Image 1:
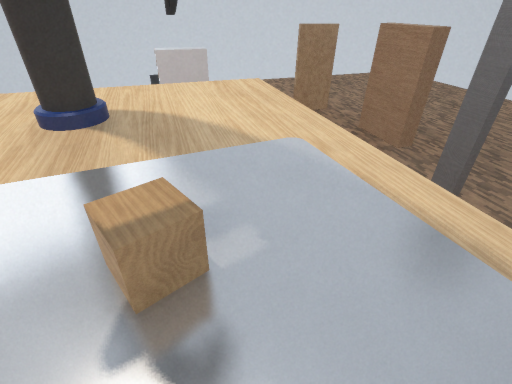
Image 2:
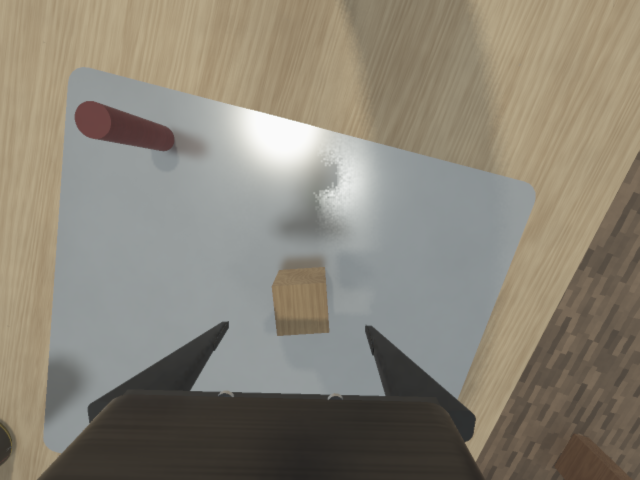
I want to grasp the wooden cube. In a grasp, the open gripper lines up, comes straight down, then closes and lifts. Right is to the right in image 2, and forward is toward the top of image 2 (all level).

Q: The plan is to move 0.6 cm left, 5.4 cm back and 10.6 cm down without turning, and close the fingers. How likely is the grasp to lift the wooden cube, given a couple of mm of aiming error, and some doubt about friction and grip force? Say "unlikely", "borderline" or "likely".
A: borderline

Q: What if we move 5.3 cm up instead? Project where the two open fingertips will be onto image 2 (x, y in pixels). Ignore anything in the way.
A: [187, 390] and [385, 395]

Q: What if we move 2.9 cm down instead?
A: [242, 302] and [358, 305]

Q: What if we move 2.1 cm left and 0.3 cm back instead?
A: [192, 328] and [328, 332]

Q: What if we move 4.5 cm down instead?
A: [248, 293] and [355, 296]

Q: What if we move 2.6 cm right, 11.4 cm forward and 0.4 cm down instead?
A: [270, 107] and [423, 112]

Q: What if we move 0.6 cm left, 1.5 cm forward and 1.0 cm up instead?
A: [209, 306] and [357, 310]

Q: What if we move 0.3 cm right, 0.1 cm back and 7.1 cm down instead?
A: [260, 282] and [355, 285]

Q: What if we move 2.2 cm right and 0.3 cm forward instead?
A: [268, 319] and [404, 323]
